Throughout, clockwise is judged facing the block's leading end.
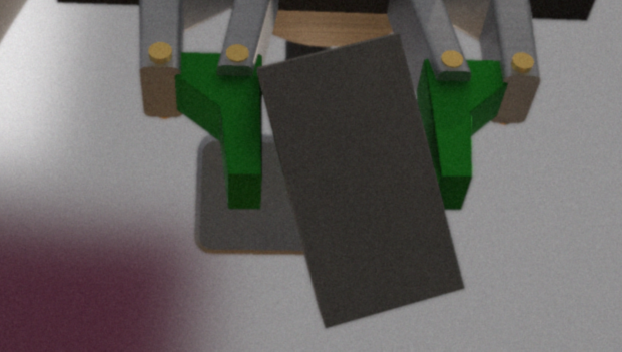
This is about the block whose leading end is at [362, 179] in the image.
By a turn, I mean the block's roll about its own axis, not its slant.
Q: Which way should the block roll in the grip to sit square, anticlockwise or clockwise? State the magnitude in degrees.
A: 16 deg clockwise
